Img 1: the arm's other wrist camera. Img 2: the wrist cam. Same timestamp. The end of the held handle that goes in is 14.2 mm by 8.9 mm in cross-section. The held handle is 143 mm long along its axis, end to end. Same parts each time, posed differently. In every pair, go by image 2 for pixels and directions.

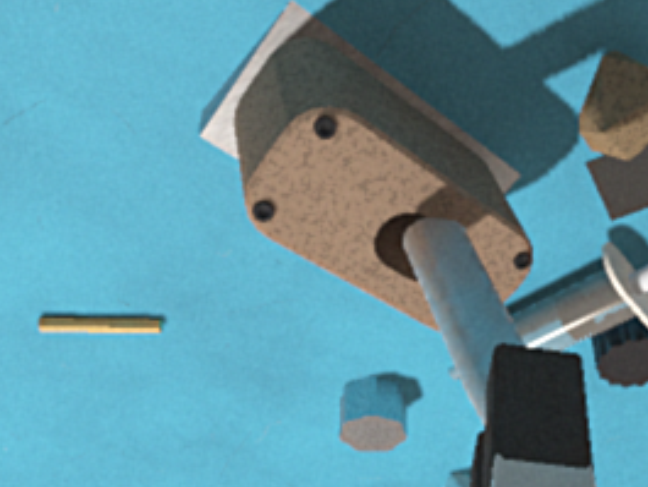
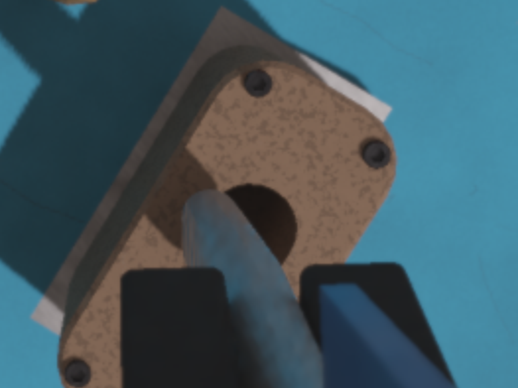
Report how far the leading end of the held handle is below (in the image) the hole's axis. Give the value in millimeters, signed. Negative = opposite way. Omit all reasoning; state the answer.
-2.3

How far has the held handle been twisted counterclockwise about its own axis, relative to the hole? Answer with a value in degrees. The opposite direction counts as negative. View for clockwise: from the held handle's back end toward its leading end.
33

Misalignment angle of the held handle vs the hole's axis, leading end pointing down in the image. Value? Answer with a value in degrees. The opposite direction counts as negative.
2

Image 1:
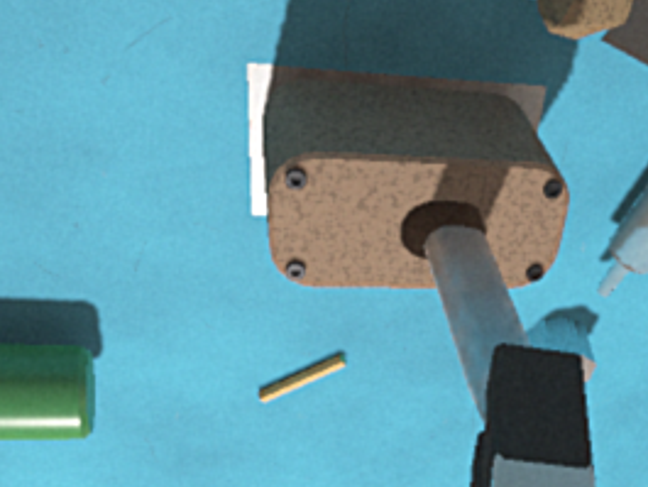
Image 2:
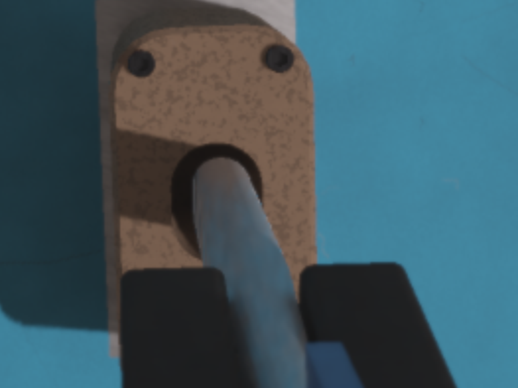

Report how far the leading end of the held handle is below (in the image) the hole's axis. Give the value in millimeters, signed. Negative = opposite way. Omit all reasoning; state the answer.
-1.7

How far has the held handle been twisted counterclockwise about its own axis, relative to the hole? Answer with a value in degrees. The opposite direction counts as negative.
0

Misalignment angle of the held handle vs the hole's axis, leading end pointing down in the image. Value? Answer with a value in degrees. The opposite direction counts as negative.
0
